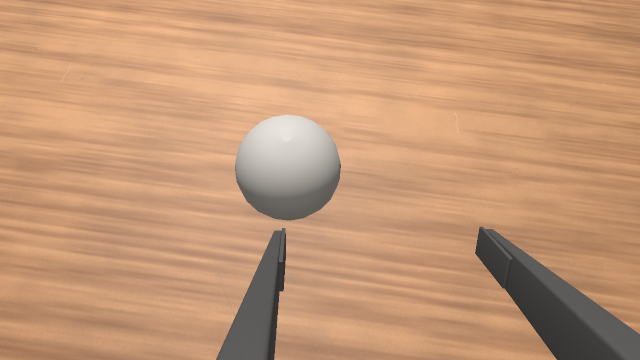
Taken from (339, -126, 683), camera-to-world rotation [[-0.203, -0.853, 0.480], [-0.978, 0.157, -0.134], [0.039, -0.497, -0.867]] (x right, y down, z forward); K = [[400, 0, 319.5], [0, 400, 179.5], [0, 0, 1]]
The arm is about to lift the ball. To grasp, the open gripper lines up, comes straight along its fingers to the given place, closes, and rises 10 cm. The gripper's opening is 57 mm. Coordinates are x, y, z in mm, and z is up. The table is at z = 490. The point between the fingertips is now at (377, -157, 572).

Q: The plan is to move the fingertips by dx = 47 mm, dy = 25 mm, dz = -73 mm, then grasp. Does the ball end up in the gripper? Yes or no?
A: No
